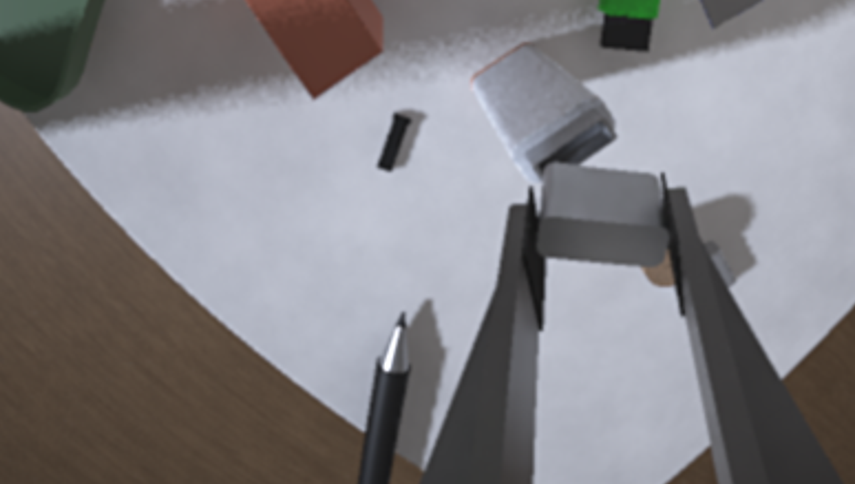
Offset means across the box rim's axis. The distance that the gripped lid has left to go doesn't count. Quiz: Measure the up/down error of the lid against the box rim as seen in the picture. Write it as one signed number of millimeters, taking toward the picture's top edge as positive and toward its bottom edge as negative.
-2.5 mm
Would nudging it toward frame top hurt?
No
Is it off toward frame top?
No
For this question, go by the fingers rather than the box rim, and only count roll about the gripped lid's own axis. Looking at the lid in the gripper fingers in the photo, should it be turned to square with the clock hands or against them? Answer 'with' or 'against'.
against
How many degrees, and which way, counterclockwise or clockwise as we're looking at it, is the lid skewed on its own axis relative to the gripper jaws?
14 degrees clockwise
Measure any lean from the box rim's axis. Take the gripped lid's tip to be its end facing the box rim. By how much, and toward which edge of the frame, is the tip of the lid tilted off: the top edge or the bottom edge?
11° toward the top edge
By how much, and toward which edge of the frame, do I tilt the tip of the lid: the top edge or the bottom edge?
11° toward the bottom edge
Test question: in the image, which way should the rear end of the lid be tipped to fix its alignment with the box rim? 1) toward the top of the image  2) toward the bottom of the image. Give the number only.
1
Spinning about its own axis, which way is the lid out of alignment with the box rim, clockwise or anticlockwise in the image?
It's out clockwise.
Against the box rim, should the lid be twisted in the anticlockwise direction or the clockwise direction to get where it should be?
anticlockwise
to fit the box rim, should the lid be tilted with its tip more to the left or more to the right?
left
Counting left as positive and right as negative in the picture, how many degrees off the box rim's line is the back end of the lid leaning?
15°
